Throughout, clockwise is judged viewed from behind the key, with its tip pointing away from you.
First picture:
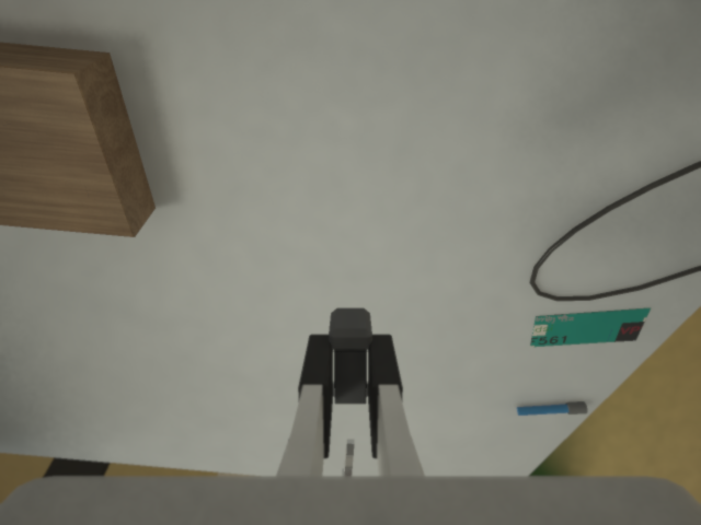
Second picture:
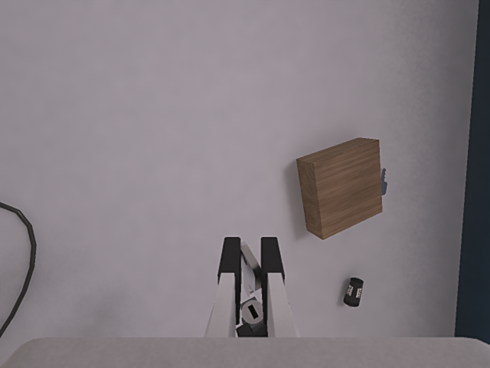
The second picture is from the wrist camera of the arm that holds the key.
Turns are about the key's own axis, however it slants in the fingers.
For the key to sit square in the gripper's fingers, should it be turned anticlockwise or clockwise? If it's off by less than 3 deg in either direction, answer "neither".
Clockwise
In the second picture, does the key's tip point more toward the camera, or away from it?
Away
